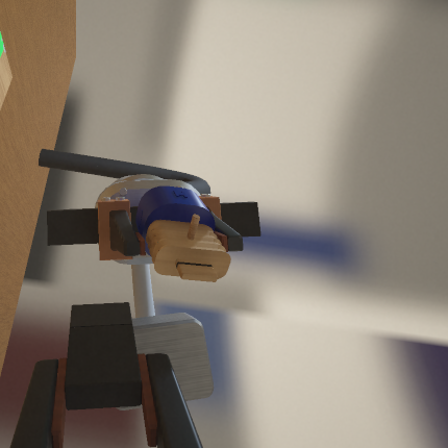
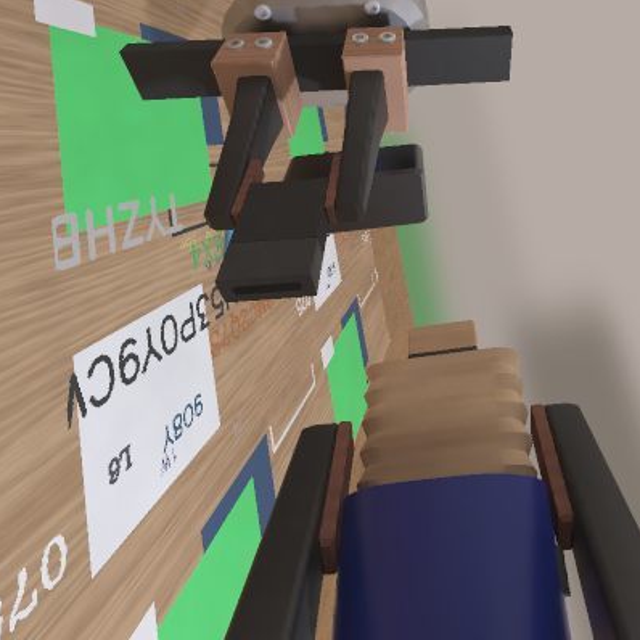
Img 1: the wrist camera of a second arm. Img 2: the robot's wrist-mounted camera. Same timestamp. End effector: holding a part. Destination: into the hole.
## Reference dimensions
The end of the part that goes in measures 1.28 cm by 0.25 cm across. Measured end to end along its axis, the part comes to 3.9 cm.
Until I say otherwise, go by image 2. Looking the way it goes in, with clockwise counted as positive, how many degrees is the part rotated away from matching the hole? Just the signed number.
-10.4
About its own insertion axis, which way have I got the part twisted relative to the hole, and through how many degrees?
Counterclockwise, through 10.4 degrees.
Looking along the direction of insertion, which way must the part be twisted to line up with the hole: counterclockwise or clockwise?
clockwise
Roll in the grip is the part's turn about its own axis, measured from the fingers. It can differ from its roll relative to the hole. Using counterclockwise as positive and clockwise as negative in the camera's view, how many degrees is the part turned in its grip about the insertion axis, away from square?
+10.5°
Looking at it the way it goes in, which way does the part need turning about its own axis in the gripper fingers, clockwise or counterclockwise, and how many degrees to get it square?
10.5° clockwise
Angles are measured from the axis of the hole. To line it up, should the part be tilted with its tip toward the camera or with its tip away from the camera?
Tilt it 4.5° with its tip away from the camera.
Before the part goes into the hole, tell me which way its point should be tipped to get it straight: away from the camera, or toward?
Away
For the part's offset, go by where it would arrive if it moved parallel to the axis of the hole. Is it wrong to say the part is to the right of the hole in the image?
No
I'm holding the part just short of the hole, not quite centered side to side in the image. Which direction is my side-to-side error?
Rightward.
